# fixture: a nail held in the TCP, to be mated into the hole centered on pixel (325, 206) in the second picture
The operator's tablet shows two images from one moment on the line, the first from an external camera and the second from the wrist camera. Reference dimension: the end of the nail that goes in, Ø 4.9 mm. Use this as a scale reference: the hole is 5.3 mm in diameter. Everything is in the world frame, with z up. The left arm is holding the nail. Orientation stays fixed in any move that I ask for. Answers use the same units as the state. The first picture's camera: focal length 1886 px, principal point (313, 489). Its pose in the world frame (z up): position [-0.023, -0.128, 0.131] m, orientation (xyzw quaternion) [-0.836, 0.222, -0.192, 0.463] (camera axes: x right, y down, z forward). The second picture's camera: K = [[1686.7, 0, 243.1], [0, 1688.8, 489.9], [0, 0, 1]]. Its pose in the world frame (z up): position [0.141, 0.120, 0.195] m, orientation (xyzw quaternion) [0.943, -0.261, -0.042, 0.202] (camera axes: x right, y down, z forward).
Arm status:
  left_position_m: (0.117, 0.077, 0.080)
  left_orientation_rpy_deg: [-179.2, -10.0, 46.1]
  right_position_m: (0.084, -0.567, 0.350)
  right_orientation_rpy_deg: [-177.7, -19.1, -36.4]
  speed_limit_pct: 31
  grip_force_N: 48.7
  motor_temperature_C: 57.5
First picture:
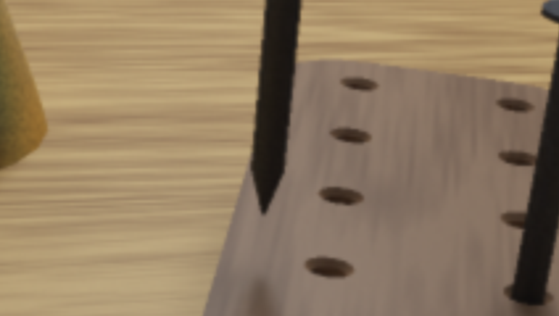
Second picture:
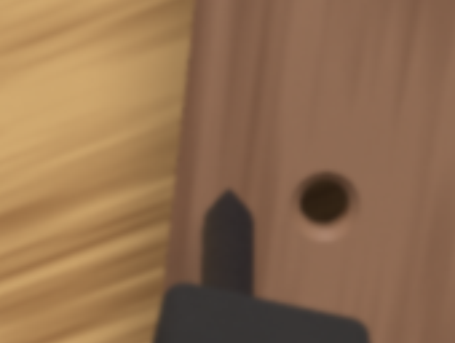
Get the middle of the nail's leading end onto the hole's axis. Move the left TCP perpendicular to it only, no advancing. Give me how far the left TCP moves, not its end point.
(0.007, -0.008, 0.000)

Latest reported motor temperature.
57.5 C
